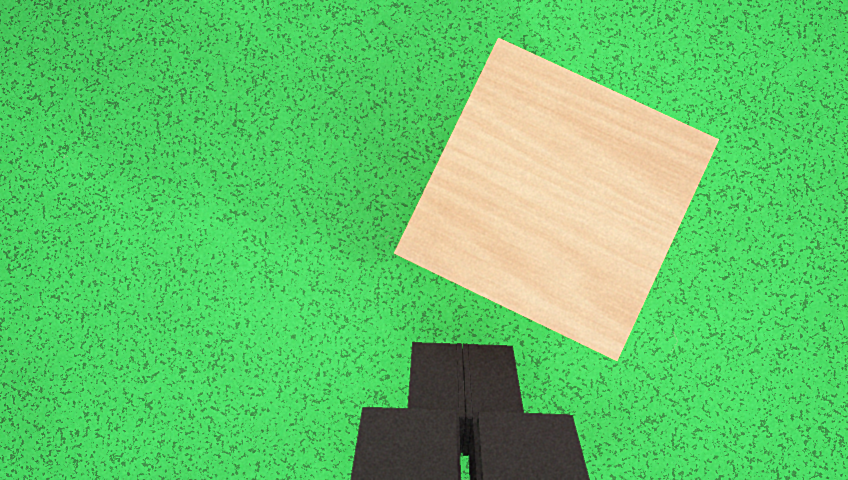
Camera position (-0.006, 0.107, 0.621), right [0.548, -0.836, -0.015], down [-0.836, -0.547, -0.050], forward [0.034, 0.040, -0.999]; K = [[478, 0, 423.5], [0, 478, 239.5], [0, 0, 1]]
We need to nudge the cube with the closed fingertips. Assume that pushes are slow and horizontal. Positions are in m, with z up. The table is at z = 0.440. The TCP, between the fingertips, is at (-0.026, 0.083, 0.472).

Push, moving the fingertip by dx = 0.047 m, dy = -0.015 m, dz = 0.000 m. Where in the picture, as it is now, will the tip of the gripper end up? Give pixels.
(583, 260)

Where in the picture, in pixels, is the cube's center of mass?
(531, 210)

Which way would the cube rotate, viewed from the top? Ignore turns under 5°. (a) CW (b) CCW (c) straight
b
